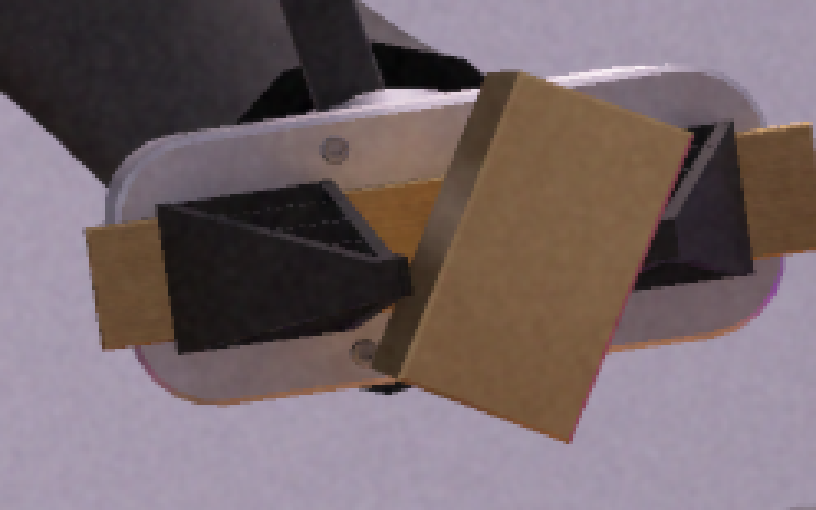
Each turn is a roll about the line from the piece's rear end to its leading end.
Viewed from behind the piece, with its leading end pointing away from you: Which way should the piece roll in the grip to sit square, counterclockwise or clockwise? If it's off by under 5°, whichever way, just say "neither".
Clockwise

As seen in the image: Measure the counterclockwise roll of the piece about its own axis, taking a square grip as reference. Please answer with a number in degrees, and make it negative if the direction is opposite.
-29

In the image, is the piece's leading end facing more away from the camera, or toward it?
Toward

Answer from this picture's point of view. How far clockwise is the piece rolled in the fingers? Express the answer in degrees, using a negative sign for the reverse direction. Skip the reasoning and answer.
29

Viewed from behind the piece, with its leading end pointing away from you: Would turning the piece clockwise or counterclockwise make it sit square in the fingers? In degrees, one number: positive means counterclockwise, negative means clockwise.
-29
